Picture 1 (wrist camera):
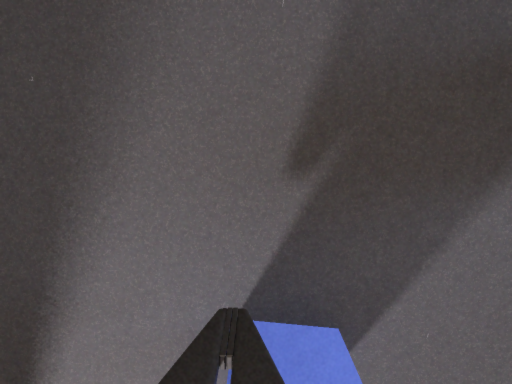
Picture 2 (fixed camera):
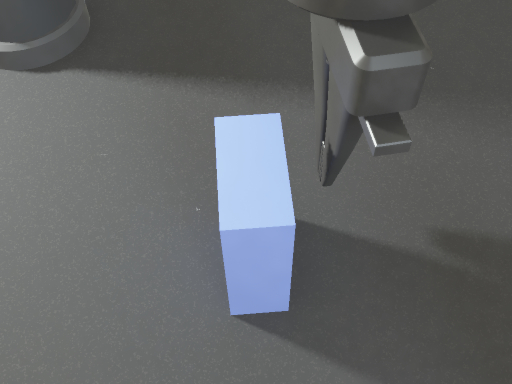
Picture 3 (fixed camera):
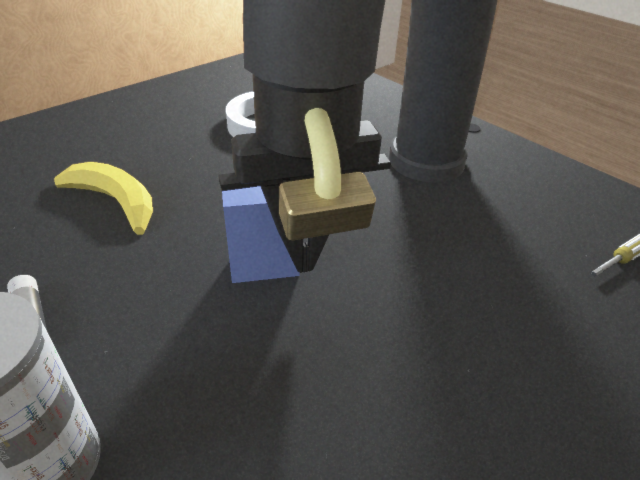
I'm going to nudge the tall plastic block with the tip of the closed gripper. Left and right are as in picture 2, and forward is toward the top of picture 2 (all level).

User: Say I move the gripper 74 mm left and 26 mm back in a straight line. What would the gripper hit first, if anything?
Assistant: The tall plastic block
